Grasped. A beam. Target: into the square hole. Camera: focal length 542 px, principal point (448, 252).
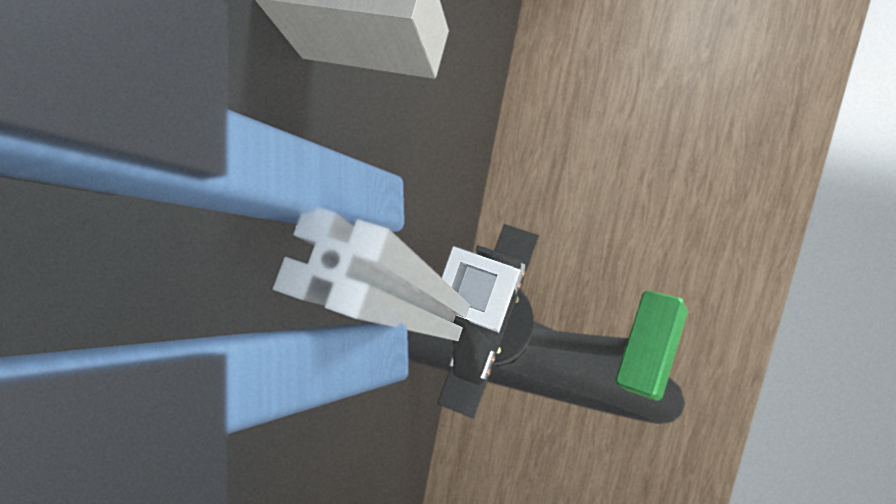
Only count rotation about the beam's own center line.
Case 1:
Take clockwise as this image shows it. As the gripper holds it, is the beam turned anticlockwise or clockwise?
Clockwise
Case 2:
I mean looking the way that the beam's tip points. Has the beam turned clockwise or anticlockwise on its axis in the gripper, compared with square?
Clockwise
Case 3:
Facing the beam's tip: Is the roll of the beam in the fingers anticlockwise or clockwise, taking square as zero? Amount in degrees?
Anticlockwise, 20 degrees
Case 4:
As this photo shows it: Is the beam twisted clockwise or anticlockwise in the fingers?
Clockwise
